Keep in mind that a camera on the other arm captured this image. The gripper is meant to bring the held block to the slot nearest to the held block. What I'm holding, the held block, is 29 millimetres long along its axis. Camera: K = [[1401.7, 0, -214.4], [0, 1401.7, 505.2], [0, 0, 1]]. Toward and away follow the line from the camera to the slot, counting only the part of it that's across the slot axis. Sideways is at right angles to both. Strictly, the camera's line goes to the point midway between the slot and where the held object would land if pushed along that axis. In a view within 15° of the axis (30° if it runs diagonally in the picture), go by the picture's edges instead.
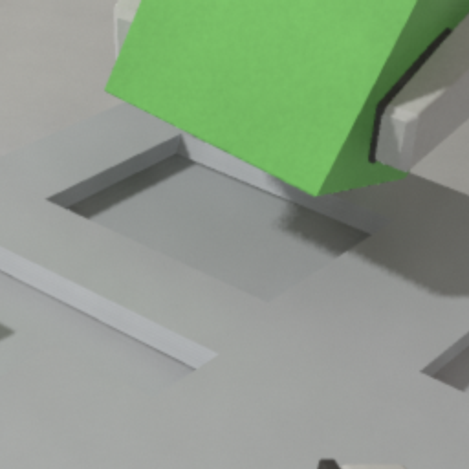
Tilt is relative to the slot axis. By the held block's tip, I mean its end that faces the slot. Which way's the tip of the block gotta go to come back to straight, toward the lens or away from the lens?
Away
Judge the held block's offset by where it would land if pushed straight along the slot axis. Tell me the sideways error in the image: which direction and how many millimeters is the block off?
Right, 2.3 mm
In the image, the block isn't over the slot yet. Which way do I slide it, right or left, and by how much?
Left, 2.3 mm
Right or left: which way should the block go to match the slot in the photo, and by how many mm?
Left, 2.3 mm
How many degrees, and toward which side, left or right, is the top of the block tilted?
9 degrees, right
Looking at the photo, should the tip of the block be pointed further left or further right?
It should be pointed further right.
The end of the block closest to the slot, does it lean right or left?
It leans left.
